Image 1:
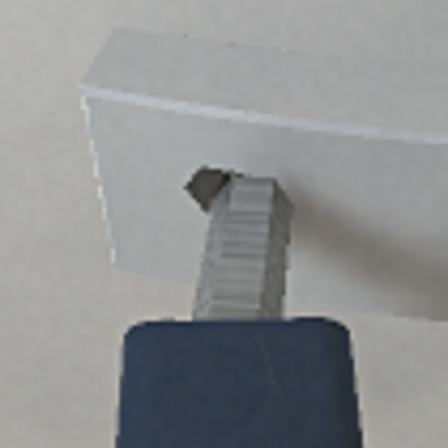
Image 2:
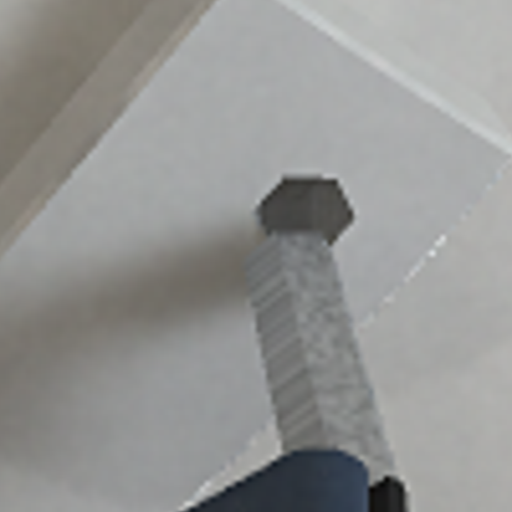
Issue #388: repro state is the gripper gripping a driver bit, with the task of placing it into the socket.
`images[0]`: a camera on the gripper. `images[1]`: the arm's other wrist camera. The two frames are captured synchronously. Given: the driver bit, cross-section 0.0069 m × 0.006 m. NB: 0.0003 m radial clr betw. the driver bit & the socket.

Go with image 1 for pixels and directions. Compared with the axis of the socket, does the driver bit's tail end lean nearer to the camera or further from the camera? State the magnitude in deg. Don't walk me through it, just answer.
11° nearer
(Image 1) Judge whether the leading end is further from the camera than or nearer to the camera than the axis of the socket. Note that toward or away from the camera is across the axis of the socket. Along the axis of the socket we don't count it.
nearer
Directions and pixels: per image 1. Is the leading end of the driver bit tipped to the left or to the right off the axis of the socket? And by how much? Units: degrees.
8° left
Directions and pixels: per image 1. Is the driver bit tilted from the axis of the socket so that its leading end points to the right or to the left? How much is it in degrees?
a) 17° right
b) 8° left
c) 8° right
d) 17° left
b
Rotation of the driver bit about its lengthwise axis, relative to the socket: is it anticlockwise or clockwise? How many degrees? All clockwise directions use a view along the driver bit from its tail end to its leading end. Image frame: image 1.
3° clockwise
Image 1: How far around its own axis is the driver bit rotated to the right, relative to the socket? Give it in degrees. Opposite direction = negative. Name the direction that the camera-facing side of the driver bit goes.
3
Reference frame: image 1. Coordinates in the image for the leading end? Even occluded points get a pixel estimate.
[253, 199]
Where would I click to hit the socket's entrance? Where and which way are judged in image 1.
[223, 194]
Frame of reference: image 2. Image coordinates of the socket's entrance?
[303, 216]
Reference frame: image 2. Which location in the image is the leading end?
[288, 257]
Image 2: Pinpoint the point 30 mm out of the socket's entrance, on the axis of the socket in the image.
[409, 499]
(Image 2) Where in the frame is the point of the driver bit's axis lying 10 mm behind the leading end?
[314, 363]
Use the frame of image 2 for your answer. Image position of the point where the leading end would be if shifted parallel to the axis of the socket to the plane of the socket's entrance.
[286, 251]
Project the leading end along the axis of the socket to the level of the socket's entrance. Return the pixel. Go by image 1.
[255, 192]
